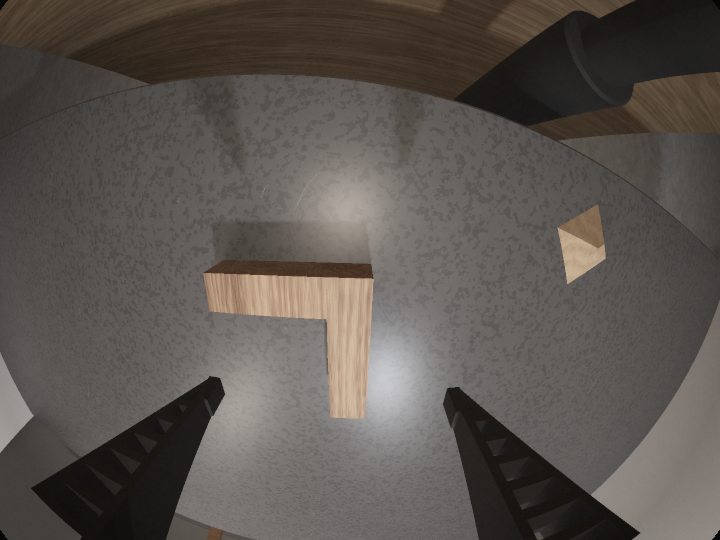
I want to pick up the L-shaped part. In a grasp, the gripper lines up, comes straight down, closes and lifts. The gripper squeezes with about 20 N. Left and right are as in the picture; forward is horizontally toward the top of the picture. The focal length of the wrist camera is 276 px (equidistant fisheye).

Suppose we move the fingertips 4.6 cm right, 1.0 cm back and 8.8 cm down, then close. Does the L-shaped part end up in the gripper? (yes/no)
no

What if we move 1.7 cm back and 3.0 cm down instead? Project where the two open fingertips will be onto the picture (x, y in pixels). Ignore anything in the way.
(252, 373) and (425, 380)

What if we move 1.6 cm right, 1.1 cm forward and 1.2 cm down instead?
(261, 352) and (476, 355)

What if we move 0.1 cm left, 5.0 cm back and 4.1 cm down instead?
(266, 402) and (412, 408)

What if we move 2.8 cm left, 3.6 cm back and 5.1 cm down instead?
(229, 371) and (369, 382)
